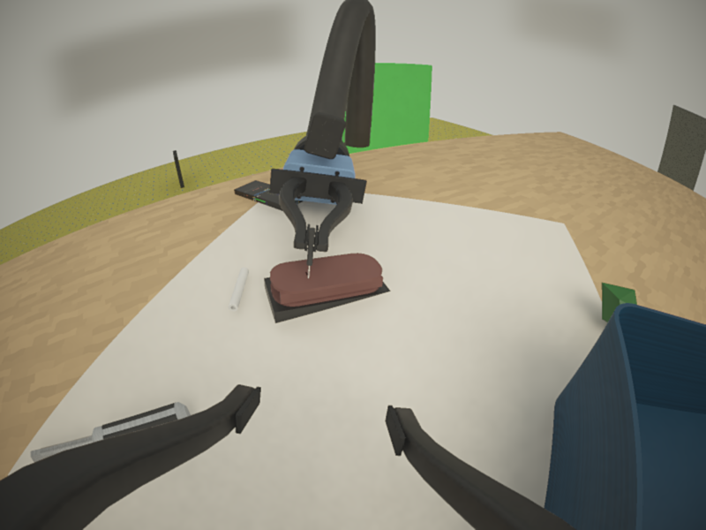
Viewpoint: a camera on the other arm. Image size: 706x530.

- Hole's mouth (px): (306, 273)
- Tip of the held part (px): (308, 277)
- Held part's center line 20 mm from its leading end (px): (310, 251)
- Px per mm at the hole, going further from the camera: 0.8
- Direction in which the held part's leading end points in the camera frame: [-0.13, 0.88, 0.46]
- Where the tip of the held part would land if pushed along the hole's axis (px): (308, 279)
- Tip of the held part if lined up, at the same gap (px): (306, 271)
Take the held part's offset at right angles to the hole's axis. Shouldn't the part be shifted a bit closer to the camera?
No
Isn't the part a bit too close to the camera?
Yes
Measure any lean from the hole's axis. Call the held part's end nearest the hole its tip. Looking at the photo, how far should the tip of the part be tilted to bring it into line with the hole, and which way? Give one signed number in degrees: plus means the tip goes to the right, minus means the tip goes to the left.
3°
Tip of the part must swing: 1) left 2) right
2
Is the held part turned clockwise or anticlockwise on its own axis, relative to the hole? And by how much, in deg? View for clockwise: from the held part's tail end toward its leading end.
Can't tell exactly from this view: somewhere between 81 degrees clockwise and 7 degrees clockwise. A closer look or another angle would help.
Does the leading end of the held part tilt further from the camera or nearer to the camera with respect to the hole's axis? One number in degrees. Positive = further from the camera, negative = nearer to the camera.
-5
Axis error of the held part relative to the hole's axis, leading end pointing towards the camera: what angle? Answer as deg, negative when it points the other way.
5
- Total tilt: 6 degrees
